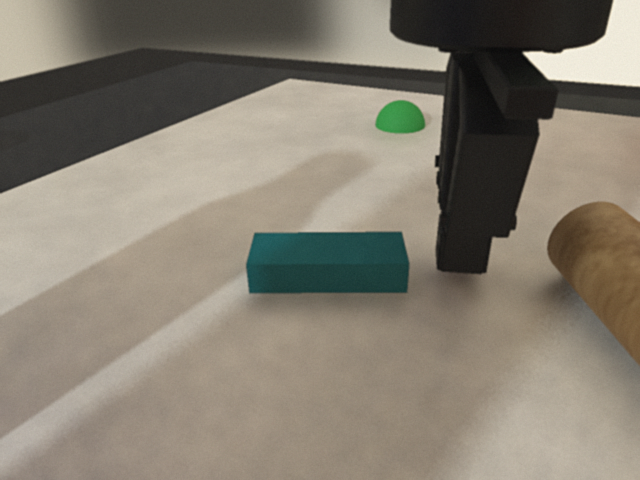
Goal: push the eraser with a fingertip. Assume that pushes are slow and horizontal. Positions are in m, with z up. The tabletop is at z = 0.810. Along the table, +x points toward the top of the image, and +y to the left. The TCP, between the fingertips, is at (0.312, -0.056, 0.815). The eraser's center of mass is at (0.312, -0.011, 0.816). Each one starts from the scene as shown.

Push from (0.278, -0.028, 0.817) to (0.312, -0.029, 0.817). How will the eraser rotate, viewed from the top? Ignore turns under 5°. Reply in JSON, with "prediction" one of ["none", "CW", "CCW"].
{"prediction": "CCW"}

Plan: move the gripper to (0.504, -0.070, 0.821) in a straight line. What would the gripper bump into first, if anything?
The dome

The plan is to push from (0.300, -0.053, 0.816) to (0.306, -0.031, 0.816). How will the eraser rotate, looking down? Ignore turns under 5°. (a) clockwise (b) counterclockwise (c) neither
c
